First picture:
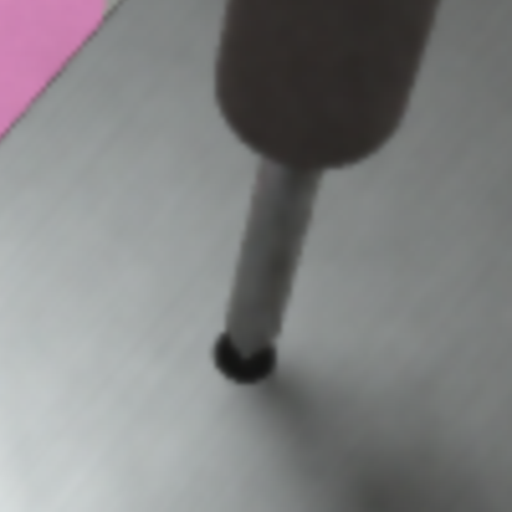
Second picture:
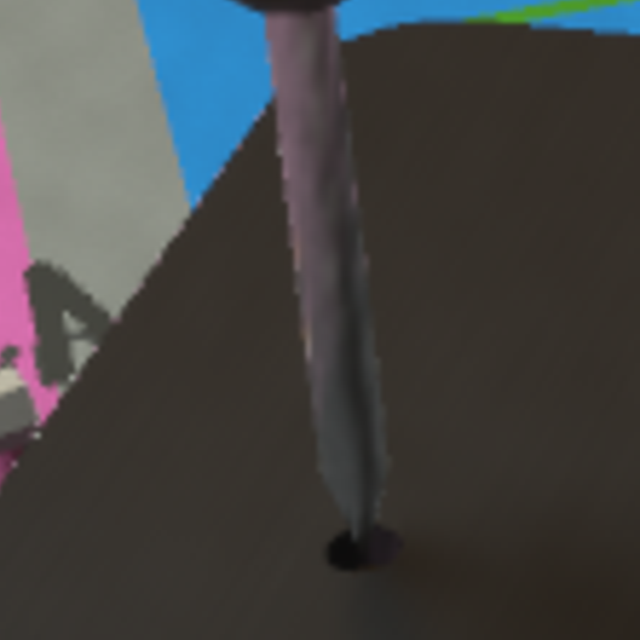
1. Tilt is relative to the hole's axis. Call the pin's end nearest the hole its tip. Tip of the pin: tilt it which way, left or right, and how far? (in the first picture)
2° to the right
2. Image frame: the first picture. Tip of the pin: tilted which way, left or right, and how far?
2° to the left
